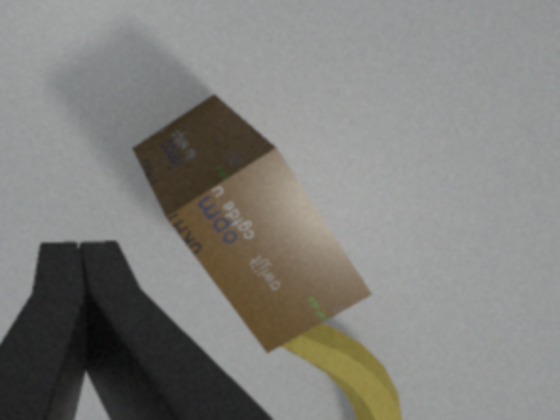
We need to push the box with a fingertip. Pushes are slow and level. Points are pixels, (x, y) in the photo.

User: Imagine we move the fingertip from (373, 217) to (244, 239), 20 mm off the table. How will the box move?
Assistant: It slides, and turns clockwise by about 40° (seen from above).

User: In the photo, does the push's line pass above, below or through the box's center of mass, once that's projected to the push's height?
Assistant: Below it

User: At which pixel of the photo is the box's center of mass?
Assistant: (238, 213)
